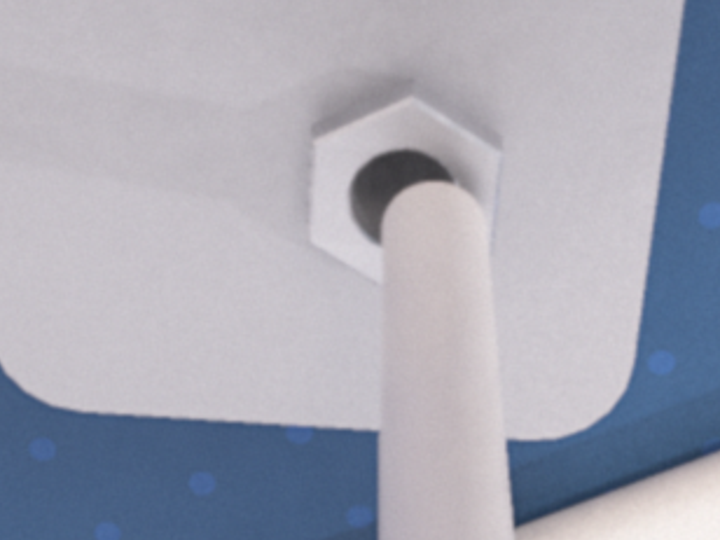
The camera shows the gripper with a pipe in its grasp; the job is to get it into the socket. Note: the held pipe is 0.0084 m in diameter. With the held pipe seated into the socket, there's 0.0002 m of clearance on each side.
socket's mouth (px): (403, 200)
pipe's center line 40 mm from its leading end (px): (443, 486)
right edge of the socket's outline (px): (457, 199)
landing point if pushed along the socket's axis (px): (433, 212)
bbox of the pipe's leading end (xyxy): [382, 182, 485, 275]
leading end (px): (433, 229)
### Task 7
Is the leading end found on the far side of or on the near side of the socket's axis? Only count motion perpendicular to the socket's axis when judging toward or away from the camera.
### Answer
far side
